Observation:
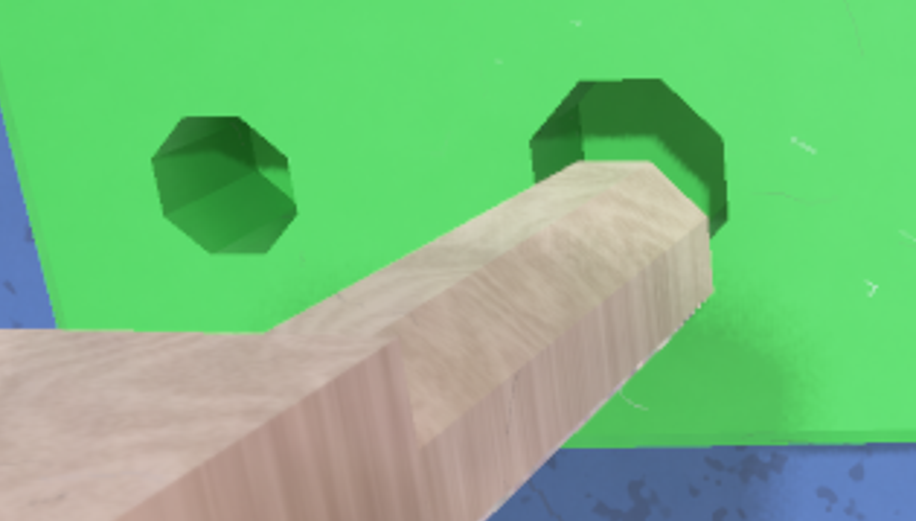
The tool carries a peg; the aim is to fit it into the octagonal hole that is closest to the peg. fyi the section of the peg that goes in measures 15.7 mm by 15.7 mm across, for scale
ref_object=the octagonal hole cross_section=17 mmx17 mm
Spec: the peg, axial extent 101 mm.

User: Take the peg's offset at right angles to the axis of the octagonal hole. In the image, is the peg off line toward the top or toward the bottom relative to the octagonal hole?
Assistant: Toward the bottom
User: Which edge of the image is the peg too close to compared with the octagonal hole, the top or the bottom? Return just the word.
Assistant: bottom
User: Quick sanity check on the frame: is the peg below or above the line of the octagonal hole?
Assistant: Below
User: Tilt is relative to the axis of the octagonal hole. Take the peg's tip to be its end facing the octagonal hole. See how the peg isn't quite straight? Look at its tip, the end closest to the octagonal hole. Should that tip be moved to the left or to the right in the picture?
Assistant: Left
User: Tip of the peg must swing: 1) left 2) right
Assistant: 1
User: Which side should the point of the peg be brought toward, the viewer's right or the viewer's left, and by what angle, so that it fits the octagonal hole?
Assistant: The viewer's left, 8°
